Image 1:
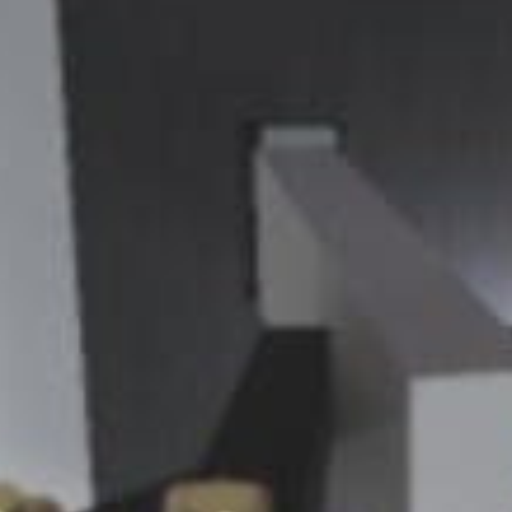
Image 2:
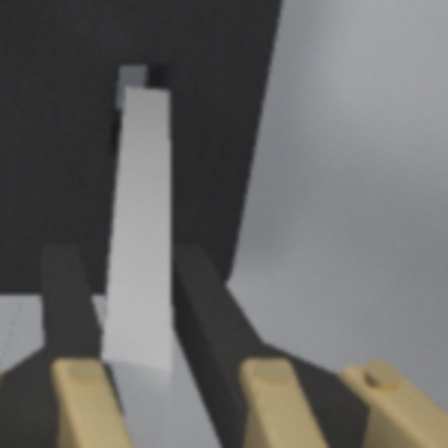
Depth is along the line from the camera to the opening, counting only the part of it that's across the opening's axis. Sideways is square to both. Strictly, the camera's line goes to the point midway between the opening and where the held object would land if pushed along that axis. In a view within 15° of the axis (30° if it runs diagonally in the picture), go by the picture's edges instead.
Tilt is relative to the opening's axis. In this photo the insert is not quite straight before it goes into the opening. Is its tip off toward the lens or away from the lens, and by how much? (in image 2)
Away from the lens, 6.0°
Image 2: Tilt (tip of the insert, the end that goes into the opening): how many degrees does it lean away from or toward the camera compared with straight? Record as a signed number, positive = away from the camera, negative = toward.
6.0°
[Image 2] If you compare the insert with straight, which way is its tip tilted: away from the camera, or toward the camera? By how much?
Away from the camera, 6.0 degrees
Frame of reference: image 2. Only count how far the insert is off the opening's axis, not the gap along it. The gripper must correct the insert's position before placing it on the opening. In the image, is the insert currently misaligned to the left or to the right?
To the left
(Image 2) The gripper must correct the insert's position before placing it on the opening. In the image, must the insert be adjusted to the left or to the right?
To the right
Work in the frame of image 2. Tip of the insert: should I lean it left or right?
Left.
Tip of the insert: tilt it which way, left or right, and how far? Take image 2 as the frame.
11.7° to the left
